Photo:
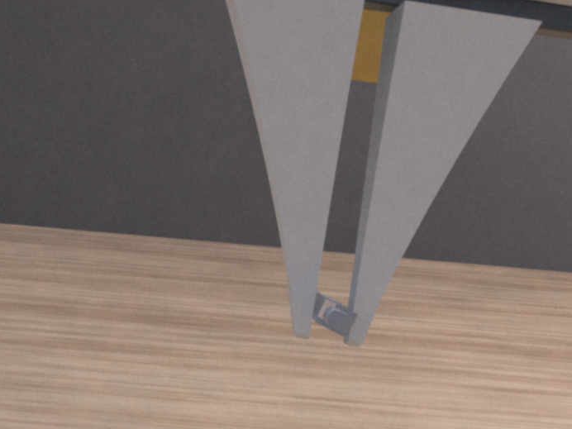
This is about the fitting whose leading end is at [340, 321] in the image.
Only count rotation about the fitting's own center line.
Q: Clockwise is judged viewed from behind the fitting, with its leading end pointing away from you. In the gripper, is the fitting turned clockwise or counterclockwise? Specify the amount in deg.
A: 18° counterclockwise
